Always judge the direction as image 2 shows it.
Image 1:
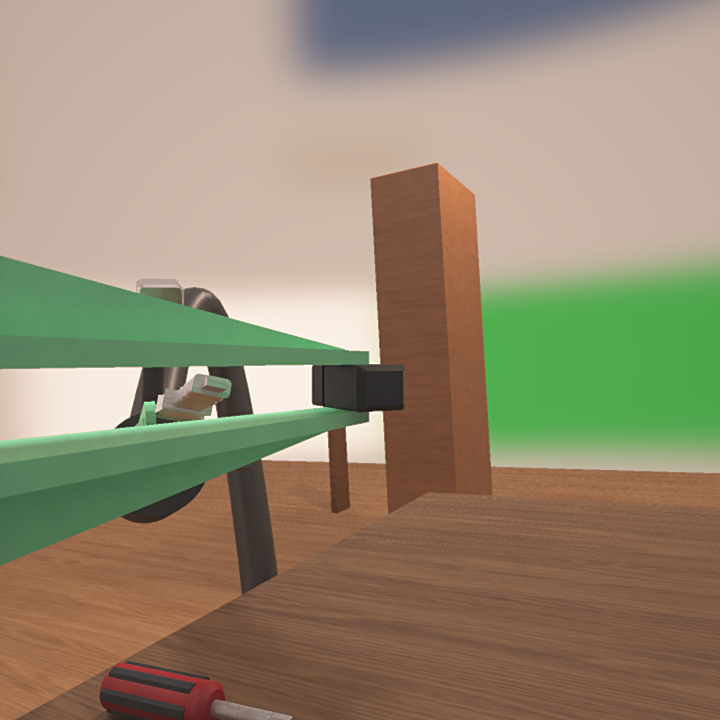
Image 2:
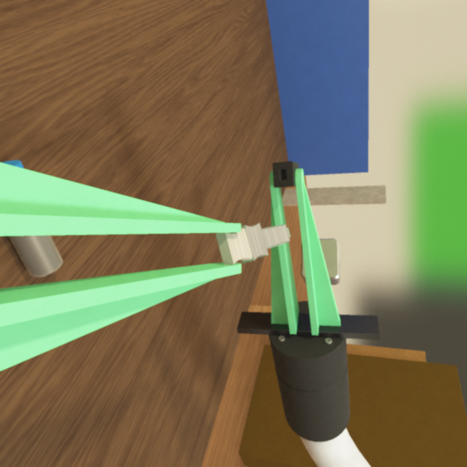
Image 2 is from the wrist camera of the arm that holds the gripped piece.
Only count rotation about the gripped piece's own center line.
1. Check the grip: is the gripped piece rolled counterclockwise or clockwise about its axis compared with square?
counterclockwise
